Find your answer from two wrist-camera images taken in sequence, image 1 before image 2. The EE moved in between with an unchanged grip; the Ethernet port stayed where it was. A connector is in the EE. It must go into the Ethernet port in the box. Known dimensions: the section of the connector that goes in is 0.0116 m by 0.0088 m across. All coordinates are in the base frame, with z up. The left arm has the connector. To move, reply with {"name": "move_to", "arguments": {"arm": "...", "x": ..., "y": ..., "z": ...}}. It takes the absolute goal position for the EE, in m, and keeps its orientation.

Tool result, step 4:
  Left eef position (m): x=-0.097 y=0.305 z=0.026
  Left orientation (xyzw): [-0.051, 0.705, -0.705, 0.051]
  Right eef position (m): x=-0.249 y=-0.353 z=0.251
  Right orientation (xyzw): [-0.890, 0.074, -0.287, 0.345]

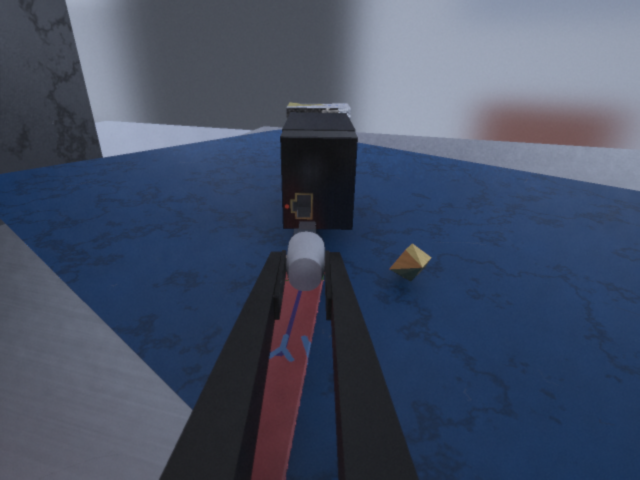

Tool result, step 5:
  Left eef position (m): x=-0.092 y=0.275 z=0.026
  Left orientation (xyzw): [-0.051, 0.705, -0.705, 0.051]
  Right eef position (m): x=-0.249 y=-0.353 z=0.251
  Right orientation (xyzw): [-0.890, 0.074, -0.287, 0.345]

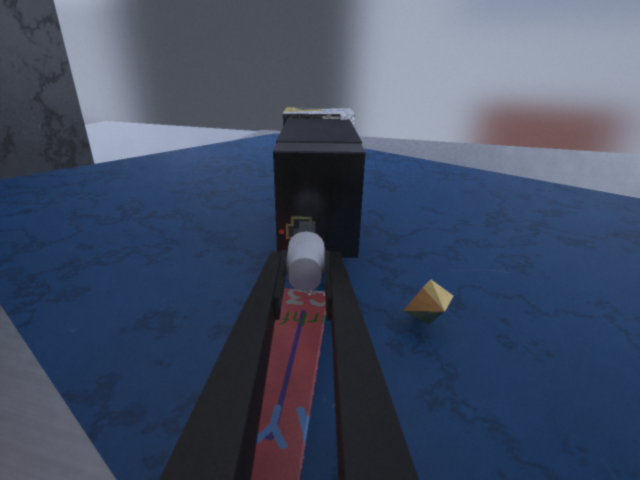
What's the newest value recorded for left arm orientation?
[-0.051, 0.705, -0.705, 0.051]
